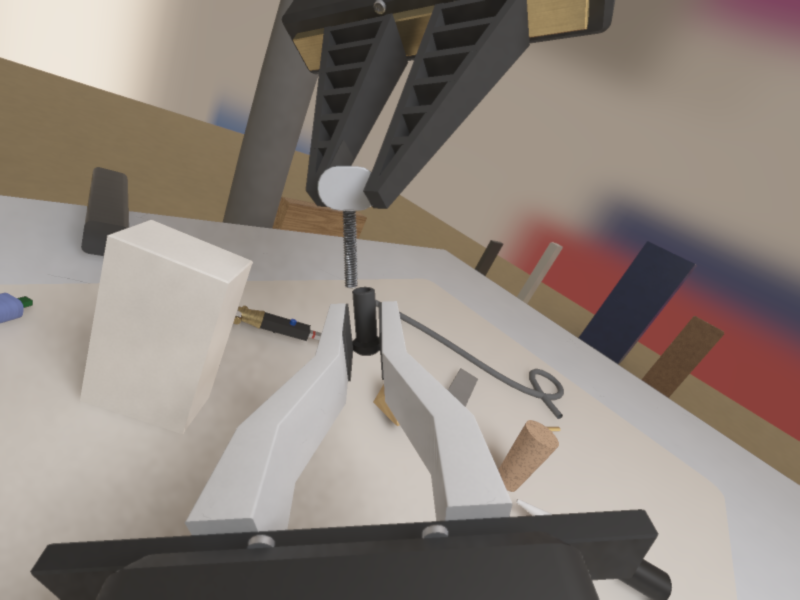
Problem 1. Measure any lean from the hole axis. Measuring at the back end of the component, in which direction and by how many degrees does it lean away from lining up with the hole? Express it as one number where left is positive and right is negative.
-3°
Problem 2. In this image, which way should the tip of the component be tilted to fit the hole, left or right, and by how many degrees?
Right, 3 degrees
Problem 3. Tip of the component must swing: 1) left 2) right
2
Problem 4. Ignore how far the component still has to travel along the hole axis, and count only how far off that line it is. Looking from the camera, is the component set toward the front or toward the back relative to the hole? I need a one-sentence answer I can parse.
It is set toward the front.
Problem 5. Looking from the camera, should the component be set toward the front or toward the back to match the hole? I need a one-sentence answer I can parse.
It should be set toward the back.
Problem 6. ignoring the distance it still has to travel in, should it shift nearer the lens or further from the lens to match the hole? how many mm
further from the lens, 7 mm
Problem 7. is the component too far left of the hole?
yes
